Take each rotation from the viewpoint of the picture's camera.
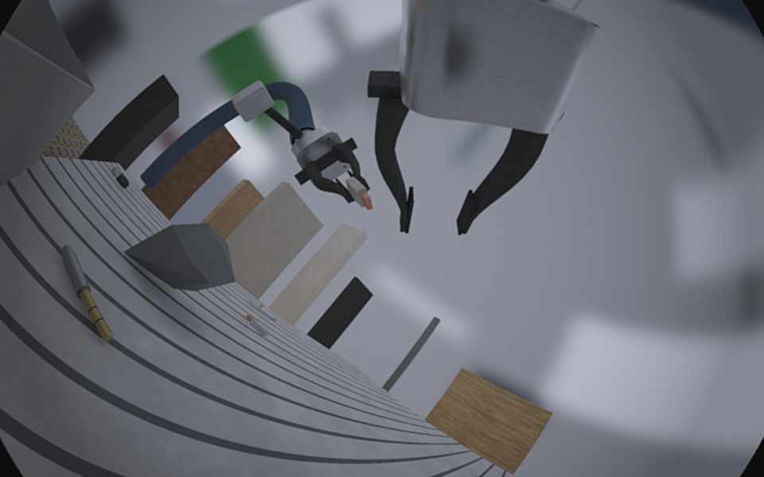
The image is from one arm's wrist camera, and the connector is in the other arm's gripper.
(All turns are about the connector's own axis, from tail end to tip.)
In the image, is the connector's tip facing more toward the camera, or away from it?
Toward

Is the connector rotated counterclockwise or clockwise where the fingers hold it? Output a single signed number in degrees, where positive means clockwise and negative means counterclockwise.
+13.0

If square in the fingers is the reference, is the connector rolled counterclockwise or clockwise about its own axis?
Clockwise
